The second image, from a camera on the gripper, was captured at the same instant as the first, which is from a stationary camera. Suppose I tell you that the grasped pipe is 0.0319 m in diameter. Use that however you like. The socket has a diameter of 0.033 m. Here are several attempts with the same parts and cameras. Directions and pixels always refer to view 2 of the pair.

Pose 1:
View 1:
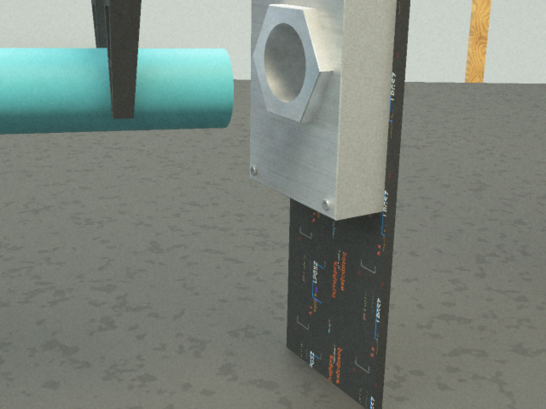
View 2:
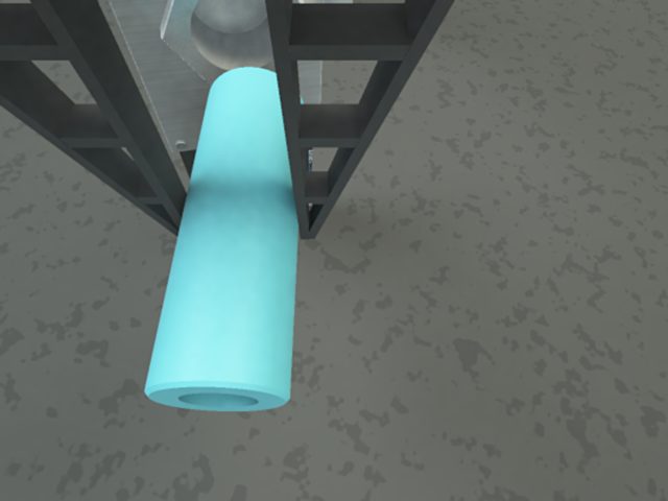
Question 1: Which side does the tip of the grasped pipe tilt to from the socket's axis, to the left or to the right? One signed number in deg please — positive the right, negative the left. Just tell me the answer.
14
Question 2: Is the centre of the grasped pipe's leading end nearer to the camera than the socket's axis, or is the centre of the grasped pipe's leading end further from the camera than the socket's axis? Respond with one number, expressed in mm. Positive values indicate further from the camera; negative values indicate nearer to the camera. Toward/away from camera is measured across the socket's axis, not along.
8.5
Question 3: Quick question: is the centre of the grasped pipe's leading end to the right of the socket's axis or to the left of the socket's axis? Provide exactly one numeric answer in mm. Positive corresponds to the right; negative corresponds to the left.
0.2
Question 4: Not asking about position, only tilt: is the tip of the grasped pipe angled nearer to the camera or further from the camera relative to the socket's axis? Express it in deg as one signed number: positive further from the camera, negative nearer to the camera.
2

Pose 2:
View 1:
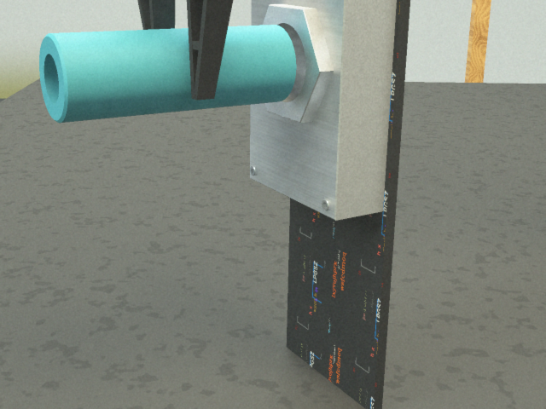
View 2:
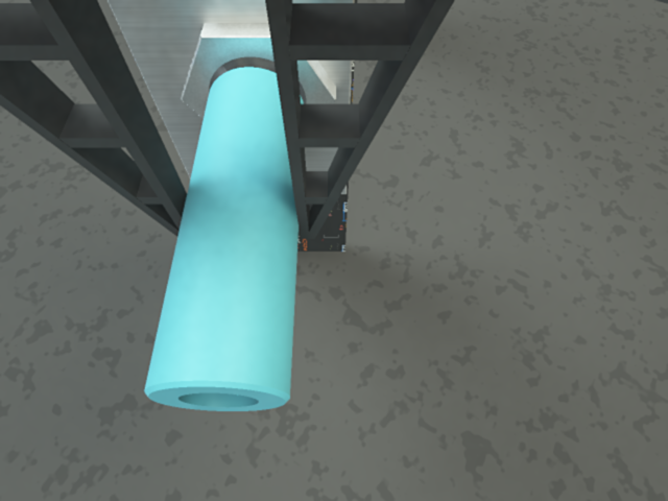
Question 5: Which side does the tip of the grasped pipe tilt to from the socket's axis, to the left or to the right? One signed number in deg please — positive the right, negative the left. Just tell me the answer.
0
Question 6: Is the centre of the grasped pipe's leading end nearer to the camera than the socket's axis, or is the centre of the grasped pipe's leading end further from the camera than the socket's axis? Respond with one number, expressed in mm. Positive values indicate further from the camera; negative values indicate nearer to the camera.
0.0
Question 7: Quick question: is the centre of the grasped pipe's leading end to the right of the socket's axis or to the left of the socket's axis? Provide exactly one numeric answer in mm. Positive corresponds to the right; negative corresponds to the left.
0.0
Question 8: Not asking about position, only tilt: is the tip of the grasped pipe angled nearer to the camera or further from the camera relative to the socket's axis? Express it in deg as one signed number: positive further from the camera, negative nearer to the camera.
0

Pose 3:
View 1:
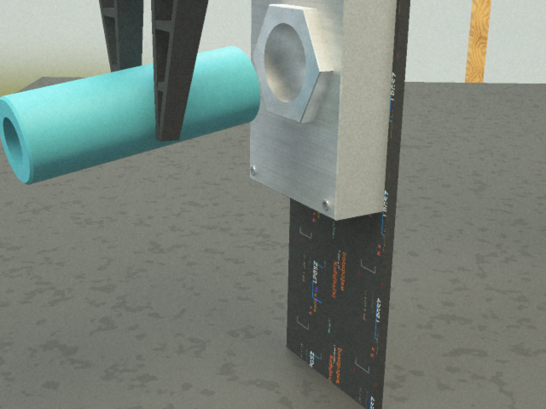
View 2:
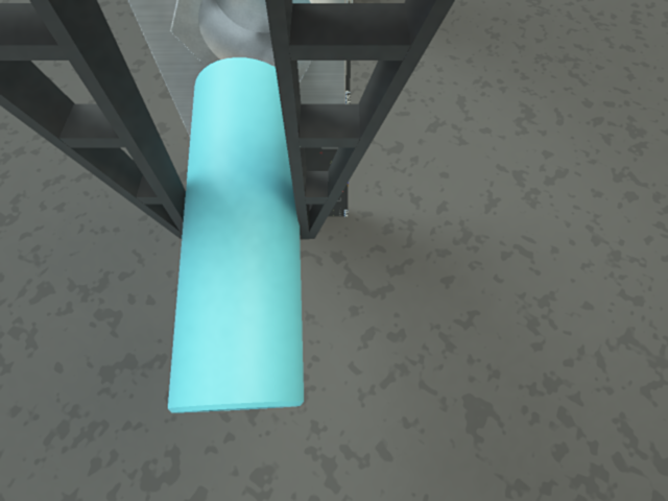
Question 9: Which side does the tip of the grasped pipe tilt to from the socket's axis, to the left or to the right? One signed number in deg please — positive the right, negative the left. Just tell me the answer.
-6
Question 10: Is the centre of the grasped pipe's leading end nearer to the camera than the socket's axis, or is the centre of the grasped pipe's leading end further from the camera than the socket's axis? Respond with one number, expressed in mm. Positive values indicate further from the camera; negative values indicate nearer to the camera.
7.3
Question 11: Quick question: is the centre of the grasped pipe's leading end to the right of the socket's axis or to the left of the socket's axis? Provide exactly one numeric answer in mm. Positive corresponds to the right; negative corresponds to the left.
2.5
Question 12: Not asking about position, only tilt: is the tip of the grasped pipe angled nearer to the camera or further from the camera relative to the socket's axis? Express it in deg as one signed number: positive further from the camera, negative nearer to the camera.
-6
